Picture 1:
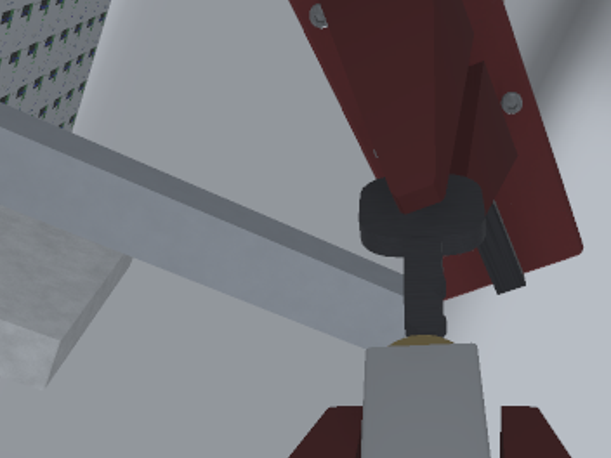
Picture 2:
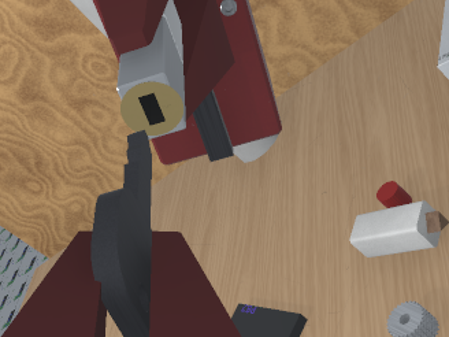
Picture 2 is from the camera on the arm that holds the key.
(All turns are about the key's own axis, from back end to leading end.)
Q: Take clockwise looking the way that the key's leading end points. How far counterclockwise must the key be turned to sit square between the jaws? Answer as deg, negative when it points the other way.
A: -20.0

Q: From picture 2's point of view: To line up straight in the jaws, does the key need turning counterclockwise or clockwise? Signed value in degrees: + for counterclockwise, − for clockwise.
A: -20.0

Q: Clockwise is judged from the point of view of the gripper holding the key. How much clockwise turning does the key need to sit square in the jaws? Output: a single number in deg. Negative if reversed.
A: 20.0
